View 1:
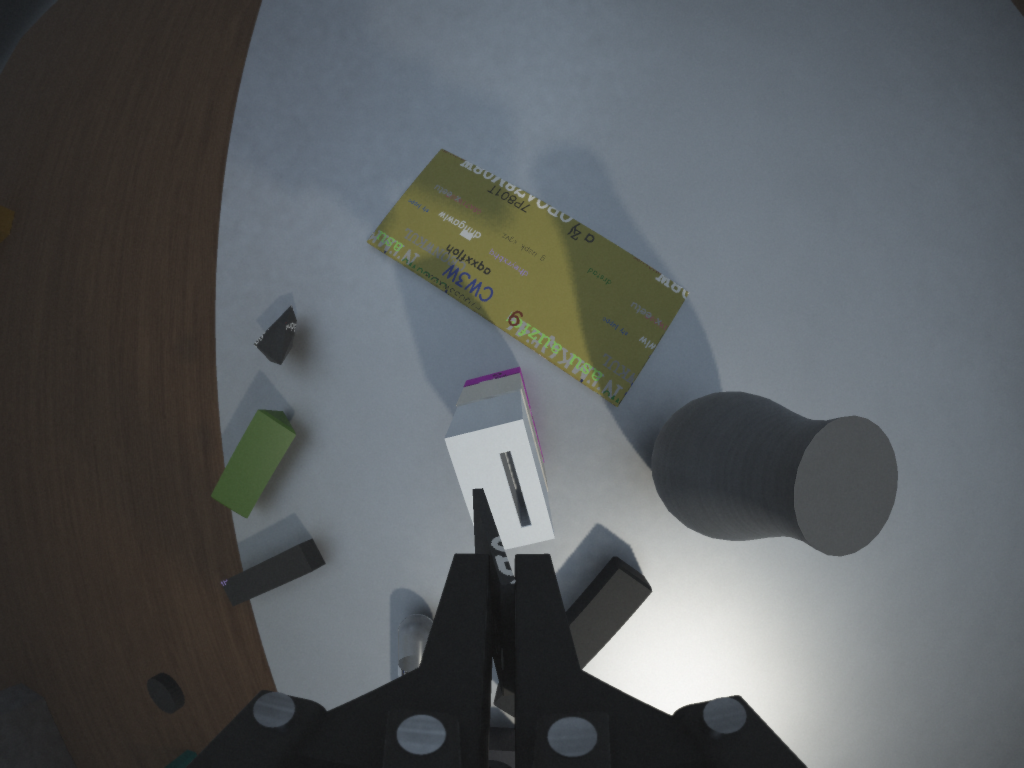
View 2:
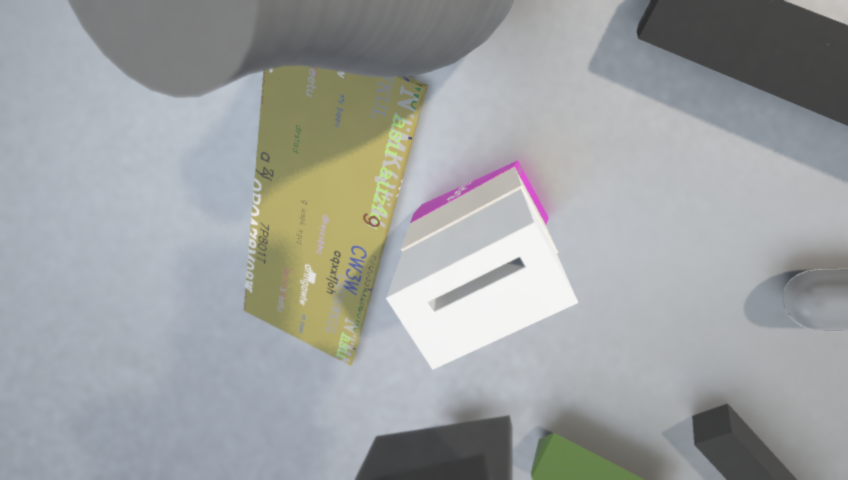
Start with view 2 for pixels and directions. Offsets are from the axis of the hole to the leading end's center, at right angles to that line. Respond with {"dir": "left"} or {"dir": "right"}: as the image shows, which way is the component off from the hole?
{"dir": "left"}

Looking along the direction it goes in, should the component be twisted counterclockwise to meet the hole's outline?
Yes.

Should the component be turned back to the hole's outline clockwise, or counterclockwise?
counterclockwise

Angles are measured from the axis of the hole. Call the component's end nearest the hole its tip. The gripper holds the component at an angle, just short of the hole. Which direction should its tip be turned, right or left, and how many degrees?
Left, 5 degrees

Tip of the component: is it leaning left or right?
Right.

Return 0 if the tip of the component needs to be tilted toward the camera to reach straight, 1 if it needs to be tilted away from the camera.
0

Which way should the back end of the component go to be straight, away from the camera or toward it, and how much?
Away from the camera, 10 degrees.

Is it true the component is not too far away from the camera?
No

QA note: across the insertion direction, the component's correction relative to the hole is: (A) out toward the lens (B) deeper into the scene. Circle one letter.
A

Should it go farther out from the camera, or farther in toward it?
Farther in toward the camera, 10 mm.
